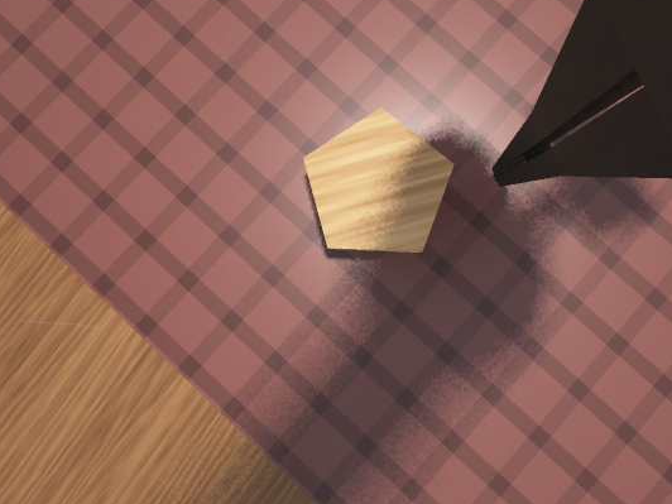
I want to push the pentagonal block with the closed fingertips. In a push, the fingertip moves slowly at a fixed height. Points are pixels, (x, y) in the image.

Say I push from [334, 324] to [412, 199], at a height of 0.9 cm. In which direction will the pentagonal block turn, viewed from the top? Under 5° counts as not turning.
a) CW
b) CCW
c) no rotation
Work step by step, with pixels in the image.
In the image, it goes mostly up.
The center of mass is at [377, 189].
The push's line passes right of the center of mass.
Pushing up, right of the center of mass, turns it counterclockwise.
Answer: b
